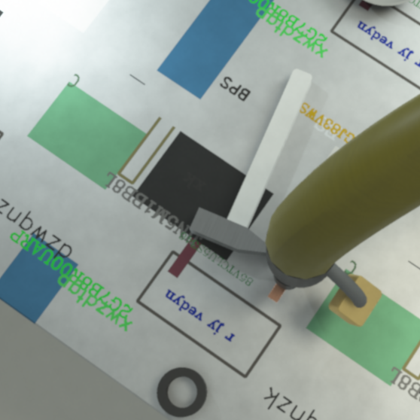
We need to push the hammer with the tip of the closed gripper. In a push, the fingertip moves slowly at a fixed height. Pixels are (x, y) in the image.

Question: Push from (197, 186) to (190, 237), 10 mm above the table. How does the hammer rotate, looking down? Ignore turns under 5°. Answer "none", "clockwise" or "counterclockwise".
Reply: counterclockwise
